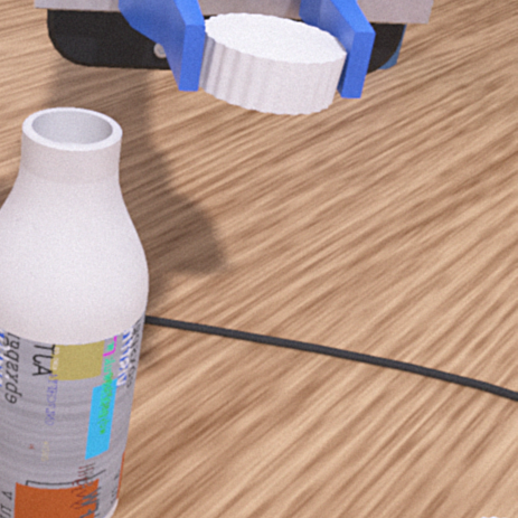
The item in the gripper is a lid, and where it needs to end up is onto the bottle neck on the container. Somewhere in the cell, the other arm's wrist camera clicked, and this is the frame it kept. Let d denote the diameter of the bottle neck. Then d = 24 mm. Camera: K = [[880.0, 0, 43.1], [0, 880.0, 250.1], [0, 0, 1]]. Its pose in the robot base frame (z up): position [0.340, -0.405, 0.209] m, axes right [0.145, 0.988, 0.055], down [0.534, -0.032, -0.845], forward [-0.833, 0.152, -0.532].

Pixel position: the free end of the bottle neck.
(72, 126)
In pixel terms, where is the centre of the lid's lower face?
(261, 85)
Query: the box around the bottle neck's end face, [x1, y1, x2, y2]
[24, 107, 120, 147]
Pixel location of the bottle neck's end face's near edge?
(65, 146)
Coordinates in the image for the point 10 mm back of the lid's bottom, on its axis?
(272, 41)
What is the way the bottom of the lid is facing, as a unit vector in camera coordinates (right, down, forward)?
[-0.10, 0.84, 0.53]
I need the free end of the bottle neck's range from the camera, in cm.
21.3 cm
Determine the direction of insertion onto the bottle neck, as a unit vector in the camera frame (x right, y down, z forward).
[-0.05, 0.84, 0.53]
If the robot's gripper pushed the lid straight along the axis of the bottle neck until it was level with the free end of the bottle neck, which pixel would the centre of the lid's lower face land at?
(247, 158)
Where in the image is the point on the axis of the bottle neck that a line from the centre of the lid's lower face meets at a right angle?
(77, 55)
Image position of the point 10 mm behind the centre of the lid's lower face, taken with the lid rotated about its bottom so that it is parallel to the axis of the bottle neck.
(270, 41)
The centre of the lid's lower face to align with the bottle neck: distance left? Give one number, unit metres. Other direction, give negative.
+0.041
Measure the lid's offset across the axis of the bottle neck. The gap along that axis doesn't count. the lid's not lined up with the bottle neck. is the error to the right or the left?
to the right
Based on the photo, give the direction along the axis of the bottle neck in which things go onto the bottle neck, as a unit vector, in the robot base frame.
[0.00, 0.00, -1.00]
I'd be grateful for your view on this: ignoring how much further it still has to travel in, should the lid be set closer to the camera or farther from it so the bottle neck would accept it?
farther
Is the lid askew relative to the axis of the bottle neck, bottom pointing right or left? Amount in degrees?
Left, 2.9 degrees
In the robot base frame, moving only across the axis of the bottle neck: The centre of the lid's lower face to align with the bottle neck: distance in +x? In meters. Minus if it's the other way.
-0.018
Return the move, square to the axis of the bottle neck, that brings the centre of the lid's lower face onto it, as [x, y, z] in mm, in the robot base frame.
[-18.4, -37.5, 0.0]
